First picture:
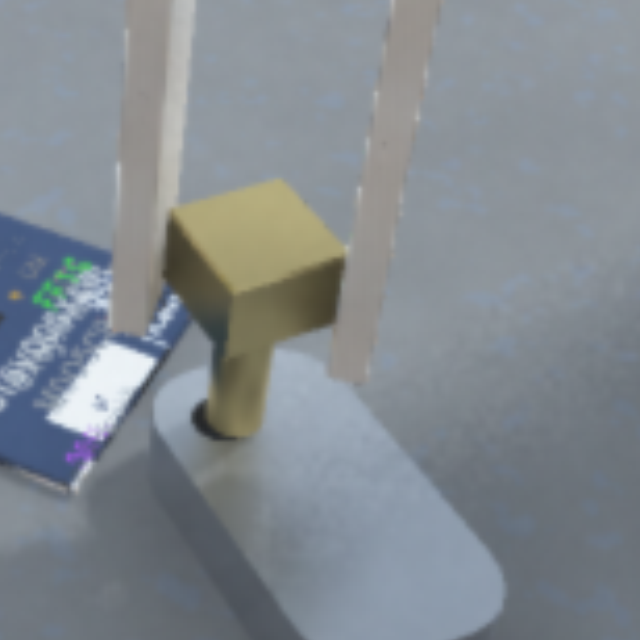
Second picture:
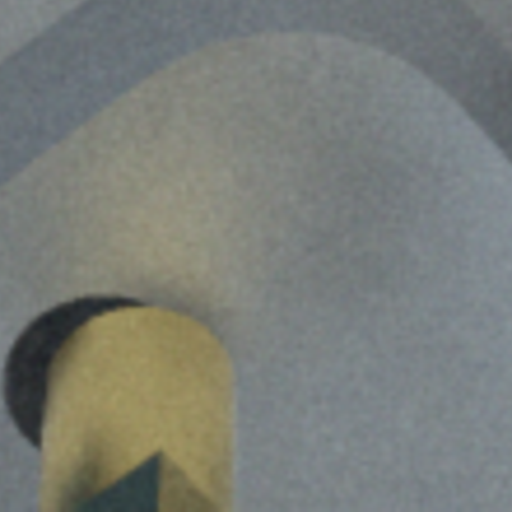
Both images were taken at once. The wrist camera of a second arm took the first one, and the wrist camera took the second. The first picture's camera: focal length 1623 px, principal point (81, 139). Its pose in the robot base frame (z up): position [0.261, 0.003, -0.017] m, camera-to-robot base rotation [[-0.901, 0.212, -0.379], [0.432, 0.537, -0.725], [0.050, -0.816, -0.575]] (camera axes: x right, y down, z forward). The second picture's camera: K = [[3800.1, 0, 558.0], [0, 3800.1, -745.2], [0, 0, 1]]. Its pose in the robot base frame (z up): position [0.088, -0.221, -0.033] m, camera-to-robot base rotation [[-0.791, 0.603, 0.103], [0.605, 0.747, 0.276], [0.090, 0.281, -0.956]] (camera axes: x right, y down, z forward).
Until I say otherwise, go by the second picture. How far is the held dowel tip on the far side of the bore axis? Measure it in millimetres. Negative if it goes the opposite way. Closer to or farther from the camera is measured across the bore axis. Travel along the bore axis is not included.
0
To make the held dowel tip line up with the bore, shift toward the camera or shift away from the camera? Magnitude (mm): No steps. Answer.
0 mm
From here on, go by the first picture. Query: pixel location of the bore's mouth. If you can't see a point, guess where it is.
(221, 419)
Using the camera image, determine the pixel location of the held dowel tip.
(234, 419)
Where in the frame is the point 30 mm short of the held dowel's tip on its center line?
(253, 270)
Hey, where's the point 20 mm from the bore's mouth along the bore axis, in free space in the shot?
(235, 320)
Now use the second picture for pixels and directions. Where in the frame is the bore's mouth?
(101, 381)
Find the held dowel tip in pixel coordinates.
(141, 379)
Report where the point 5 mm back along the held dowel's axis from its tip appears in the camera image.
(138, 441)
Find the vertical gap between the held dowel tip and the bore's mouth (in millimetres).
0 mm
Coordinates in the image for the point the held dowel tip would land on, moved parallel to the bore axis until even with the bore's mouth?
(141, 376)
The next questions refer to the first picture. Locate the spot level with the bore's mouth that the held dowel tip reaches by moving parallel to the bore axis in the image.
(234, 420)
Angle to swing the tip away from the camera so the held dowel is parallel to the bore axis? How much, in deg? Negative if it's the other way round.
-1
